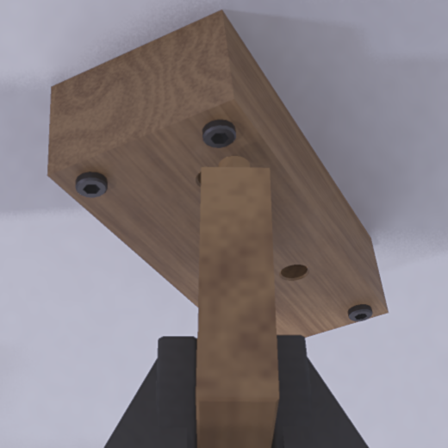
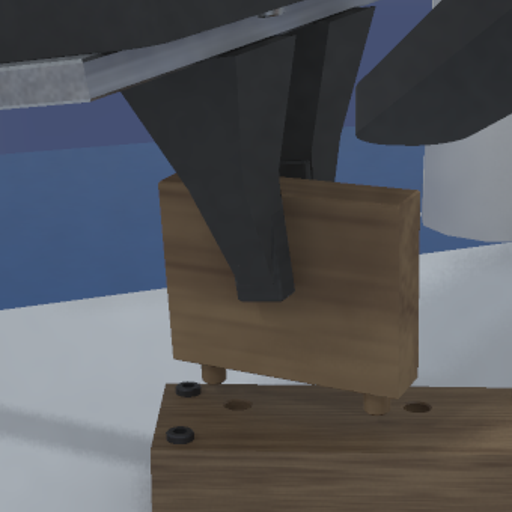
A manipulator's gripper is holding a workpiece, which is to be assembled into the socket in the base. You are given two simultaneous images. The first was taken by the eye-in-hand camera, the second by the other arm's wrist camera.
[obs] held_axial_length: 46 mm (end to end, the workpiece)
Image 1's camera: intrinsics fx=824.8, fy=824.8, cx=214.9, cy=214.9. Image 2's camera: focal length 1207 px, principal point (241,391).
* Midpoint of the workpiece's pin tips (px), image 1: (231,229)
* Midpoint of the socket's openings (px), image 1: (257,229)
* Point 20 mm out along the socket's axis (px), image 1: (270,319)
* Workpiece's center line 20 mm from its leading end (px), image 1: (232,322)
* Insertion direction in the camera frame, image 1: [-0.09, -0.81, 0.58]
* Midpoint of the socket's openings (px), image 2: (327,405)
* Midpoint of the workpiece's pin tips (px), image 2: (293,395)
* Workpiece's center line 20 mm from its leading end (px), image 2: (289,308)
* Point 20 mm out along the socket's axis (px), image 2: (330,317)
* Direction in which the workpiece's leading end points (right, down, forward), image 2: [0.05, 0.90, 0.44]
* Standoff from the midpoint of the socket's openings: 3.2 mm
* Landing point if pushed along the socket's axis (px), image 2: (292,409)
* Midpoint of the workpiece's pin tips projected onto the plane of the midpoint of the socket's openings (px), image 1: (230,215)
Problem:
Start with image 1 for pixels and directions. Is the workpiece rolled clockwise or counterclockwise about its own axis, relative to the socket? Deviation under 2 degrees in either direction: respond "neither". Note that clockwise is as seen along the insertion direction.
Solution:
Clockwise
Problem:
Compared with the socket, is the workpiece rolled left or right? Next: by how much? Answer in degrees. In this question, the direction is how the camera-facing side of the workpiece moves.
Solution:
27 degrees right
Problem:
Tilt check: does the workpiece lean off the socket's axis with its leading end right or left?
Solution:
Right
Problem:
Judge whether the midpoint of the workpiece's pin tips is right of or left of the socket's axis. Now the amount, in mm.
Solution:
4.9 mm left
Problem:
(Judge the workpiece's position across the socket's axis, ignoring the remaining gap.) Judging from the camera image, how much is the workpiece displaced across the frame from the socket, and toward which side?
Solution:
4.9 mm toward the left
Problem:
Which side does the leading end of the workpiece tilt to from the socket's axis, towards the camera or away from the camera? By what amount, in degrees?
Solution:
1 degree away
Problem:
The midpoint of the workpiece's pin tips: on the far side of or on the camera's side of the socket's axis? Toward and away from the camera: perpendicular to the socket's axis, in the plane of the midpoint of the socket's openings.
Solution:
Camera's side
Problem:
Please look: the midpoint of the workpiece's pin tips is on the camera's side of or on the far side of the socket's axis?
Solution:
Camera's side
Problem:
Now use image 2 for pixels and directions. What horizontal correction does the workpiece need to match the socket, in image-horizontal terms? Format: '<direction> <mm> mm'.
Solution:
right 7.3 mm
